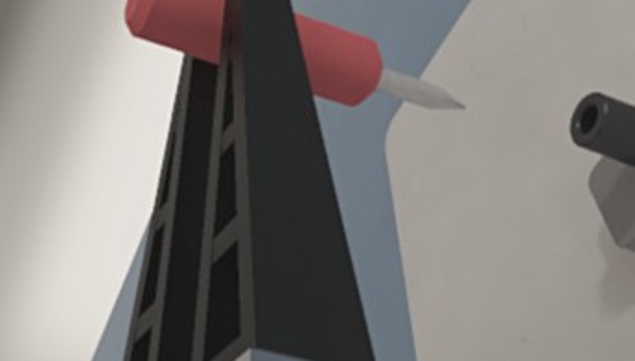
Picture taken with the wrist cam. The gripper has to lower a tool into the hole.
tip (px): (464, 107)
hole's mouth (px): (586, 118)
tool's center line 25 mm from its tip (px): (349, 69)
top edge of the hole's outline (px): (591, 104)
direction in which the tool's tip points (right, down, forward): [0.91, 0.31, 0.29]
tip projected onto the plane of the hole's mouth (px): (555, 141)
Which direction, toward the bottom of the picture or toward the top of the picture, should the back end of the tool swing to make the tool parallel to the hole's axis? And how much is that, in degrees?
1 deg up
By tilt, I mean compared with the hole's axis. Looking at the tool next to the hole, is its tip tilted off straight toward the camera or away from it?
Its tip is tilted off away from the camera.
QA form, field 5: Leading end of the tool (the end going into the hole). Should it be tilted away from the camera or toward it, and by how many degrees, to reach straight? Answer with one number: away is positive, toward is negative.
-8°
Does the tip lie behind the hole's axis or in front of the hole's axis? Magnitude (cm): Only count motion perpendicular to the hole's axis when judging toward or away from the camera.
0.7 cm behind
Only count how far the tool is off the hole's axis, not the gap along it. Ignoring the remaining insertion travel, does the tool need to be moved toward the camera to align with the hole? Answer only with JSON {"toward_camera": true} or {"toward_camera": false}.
{"toward_camera": true}
